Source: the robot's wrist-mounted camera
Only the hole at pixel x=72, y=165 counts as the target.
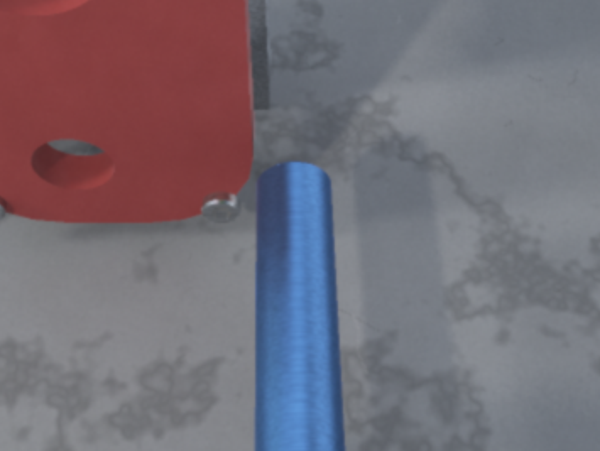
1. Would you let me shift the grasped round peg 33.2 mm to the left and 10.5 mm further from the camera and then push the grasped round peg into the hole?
Yes. It's already straight, so go ahead.
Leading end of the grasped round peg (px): [293, 180]
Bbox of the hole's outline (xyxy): [30, 139, 114, 189]
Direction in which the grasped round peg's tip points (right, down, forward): [-0.03, -0.71, 0.71]
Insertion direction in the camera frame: [0.00, -0.71, 0.70]
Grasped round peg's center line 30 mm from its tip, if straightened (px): [291, 371]
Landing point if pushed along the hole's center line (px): [294, 141]
